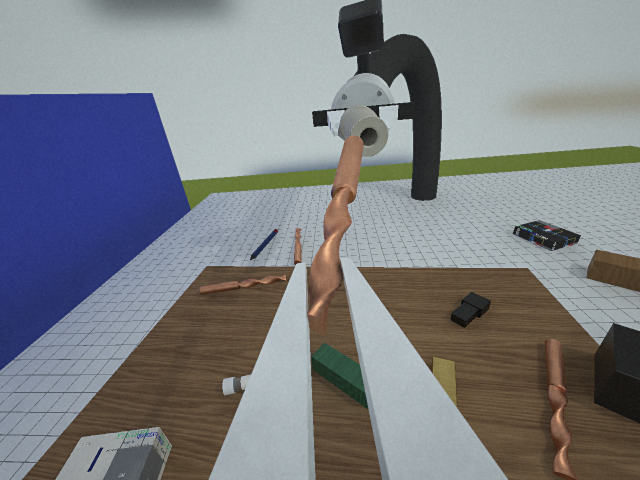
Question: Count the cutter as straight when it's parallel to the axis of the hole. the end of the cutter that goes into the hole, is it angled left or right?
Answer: right
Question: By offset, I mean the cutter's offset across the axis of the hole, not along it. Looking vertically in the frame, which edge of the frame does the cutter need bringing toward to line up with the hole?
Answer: The bottom edge
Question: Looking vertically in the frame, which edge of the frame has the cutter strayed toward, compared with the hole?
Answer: The top edge
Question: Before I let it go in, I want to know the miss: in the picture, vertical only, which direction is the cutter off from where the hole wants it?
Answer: Up
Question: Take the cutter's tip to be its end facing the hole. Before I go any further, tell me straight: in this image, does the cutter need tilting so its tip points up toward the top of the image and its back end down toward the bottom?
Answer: No
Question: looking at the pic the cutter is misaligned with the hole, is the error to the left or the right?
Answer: to the left
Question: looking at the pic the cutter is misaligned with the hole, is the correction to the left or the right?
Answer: to the right
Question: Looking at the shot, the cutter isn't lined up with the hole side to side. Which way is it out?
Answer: Left
